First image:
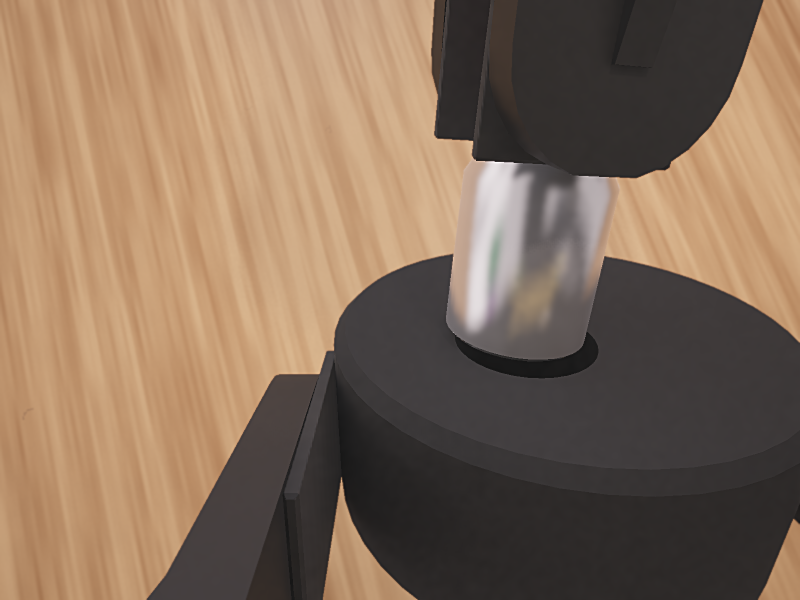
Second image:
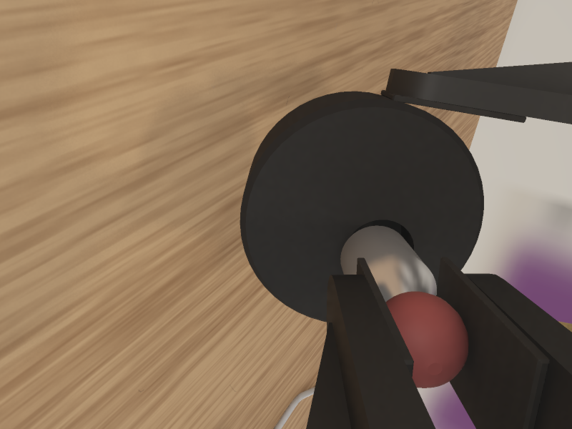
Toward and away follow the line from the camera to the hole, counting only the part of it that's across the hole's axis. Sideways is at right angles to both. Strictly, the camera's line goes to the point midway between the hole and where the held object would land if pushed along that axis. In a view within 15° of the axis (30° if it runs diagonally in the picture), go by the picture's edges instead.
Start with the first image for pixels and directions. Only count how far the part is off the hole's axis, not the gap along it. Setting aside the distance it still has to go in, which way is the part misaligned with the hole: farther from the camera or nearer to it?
Farther
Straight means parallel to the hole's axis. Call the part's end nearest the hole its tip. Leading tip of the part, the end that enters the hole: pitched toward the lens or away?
Toward the lens
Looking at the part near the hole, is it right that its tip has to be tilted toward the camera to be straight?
No
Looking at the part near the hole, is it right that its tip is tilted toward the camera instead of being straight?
Yes
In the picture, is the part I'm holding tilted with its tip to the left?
Yes
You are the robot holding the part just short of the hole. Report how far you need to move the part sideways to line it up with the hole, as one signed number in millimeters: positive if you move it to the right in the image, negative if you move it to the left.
+1.4 mm
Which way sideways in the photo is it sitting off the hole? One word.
left
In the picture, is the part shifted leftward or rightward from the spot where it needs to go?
It's shifted leftward.
